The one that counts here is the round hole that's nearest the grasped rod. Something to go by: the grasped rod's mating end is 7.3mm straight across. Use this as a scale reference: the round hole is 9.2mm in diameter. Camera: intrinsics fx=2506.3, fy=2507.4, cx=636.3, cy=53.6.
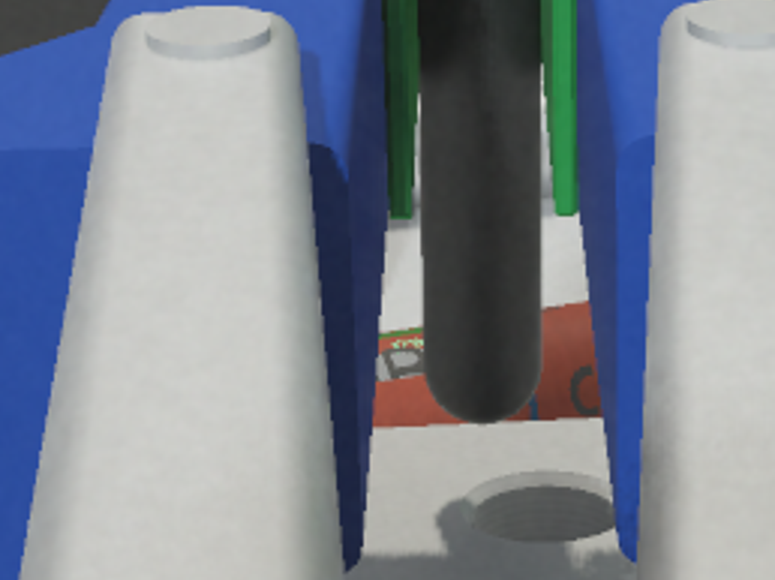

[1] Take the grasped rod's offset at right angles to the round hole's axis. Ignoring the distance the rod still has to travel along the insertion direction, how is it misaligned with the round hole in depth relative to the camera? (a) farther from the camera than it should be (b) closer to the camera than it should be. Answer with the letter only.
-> a
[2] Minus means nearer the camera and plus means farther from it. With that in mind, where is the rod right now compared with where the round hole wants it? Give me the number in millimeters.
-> +1.6 mm
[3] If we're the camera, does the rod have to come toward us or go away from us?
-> toward us
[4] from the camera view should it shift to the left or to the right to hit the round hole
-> to the right
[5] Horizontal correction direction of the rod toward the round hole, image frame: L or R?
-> R
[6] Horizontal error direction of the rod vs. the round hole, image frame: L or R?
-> L
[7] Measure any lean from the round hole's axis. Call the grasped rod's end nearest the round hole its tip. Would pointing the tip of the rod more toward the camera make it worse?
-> No
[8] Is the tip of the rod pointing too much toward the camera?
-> No
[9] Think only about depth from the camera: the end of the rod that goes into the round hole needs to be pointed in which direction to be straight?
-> Toward the camera
